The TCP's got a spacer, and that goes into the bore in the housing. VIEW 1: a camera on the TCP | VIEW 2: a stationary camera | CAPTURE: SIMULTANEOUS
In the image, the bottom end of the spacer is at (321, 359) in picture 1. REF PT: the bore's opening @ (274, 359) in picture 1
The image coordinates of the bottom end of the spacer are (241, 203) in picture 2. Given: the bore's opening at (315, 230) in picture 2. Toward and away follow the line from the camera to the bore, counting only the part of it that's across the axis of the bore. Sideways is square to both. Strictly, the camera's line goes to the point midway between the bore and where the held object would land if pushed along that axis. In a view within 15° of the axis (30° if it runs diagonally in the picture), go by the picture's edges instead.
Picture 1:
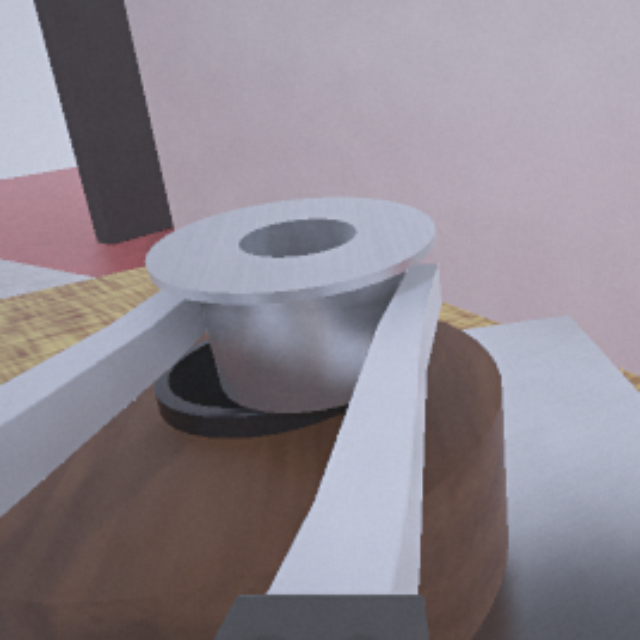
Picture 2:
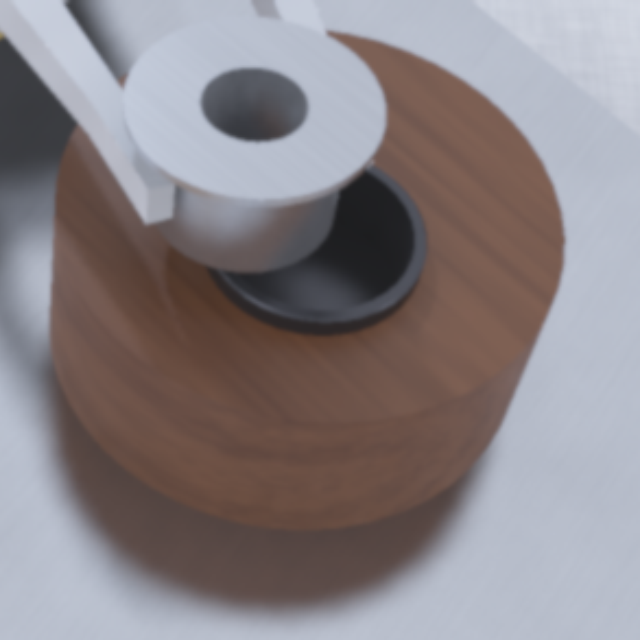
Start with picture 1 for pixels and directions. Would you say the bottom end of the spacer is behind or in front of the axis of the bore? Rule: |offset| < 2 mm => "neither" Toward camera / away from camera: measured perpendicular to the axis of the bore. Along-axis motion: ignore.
in front

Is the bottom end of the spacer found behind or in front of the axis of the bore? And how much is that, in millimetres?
13.5 mm in front

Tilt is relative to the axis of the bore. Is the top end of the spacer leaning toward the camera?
Yes

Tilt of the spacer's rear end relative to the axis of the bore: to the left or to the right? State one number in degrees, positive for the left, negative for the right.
1
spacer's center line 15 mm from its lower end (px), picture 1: (309, 296)
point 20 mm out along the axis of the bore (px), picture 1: (260, 276)
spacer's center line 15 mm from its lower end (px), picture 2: (248, 151)
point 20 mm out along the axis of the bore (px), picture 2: (330, 166)
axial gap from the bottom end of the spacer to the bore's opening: 4.2 mm
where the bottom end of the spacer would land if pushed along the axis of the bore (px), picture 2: (239, 216)
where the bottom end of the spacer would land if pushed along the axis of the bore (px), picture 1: (323, 377)

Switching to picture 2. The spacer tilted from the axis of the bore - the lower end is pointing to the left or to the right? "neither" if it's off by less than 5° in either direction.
neither

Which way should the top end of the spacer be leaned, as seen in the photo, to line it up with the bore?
Right
